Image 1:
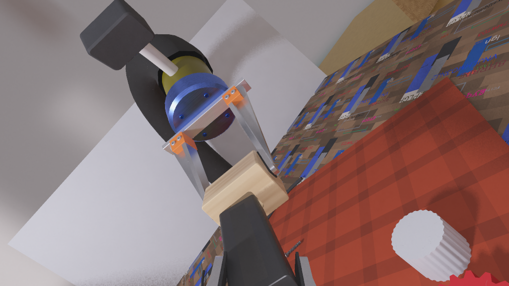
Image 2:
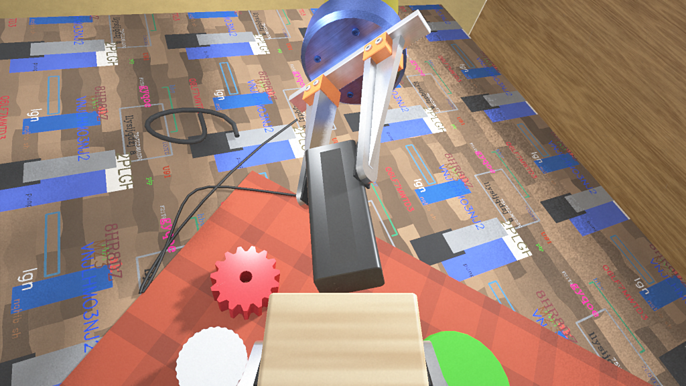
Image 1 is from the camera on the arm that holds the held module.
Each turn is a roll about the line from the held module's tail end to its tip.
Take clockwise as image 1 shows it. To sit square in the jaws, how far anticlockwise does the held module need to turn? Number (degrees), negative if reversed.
-29
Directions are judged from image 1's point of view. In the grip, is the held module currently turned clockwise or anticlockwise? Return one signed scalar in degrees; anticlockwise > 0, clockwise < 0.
29
